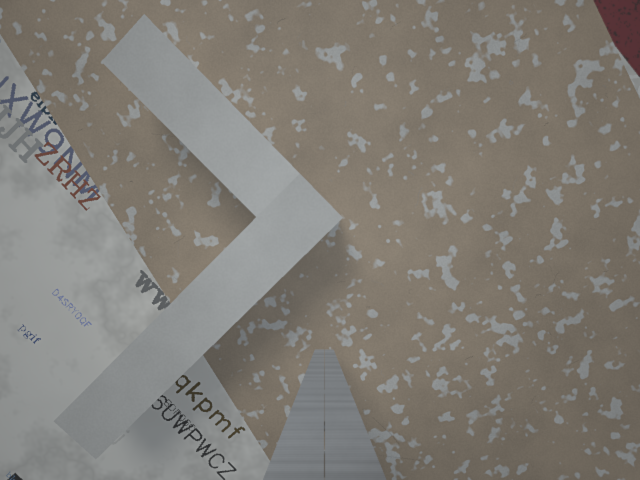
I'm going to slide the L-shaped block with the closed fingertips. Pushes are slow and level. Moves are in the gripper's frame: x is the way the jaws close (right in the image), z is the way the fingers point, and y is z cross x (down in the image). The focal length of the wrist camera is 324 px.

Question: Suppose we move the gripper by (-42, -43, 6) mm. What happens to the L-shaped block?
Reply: It slides along with almost no turn.

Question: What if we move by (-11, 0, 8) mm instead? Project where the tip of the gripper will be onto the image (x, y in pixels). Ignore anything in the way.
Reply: (302, 346)
